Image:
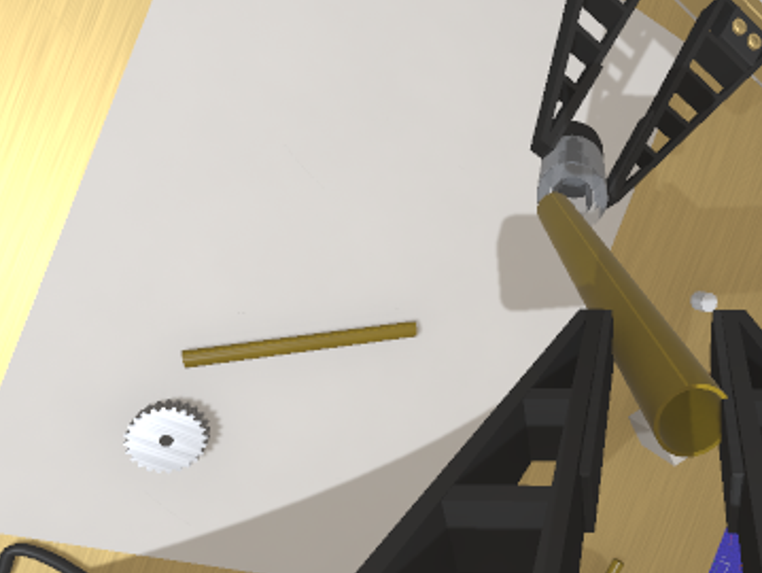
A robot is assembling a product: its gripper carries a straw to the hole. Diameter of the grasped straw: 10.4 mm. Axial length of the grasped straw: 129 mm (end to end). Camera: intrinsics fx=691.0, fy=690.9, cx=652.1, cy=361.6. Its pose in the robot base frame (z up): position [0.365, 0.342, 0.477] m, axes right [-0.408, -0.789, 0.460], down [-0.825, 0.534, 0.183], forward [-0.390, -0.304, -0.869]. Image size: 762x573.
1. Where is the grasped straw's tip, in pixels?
(555, 210)

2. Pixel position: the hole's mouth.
(572, 197)

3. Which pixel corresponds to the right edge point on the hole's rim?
(593, 199)

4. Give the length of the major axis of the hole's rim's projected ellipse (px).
42

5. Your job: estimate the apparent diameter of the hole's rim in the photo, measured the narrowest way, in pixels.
40

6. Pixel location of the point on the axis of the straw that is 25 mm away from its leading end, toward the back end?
(568, 230)

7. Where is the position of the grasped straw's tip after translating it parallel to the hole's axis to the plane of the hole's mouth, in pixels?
(556, 195)

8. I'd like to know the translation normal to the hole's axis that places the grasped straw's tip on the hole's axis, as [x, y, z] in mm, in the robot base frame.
[-2.7, -3.8, 1.6]

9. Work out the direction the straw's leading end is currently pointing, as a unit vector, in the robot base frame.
[0.09, -0.28, -0.96]

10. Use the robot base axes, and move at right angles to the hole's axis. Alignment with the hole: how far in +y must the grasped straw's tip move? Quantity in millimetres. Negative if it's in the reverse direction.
-3.8

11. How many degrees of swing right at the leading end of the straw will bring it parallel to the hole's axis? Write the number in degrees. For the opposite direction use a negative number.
9

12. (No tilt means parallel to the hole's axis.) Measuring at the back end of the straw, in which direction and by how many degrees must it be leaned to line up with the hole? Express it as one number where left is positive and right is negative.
+9°

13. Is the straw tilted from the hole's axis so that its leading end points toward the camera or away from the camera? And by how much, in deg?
9° away

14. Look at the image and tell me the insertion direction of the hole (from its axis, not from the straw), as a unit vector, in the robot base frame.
[0.15, -0.47, -0.87]

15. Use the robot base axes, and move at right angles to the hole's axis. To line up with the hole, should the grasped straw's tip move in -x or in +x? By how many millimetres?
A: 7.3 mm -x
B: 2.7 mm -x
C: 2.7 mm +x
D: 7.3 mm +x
B

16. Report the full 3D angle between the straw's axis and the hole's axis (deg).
13
